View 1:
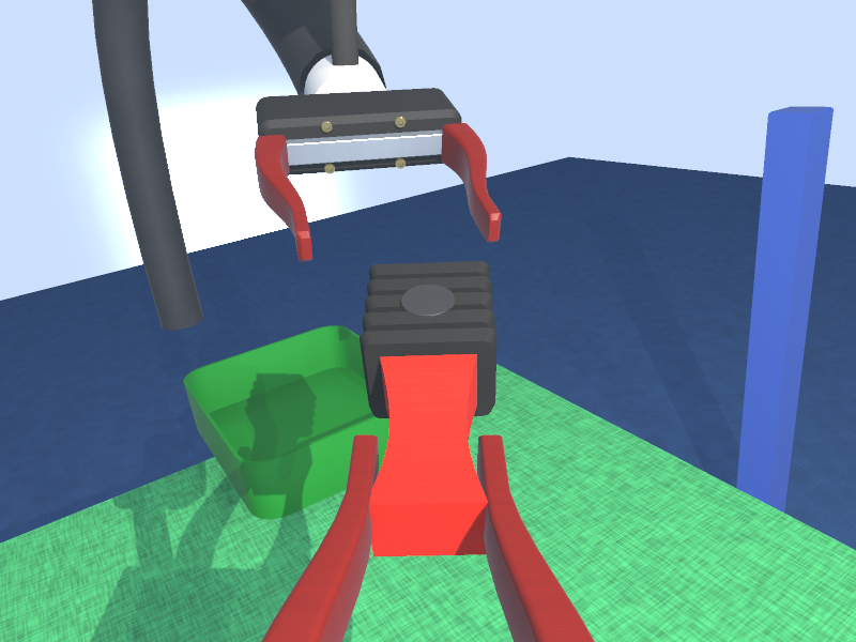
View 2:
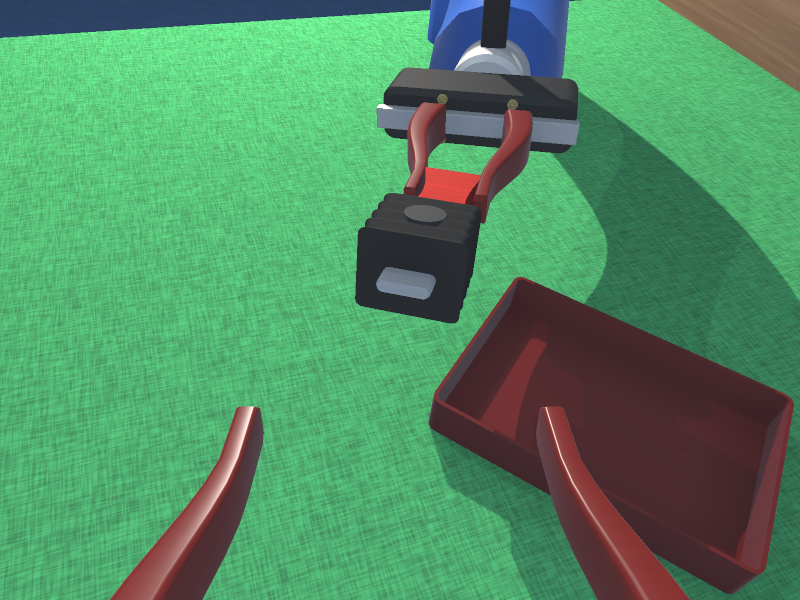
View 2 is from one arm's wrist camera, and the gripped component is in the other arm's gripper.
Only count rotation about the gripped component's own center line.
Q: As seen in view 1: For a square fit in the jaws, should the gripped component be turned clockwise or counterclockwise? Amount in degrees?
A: 3° clockwise
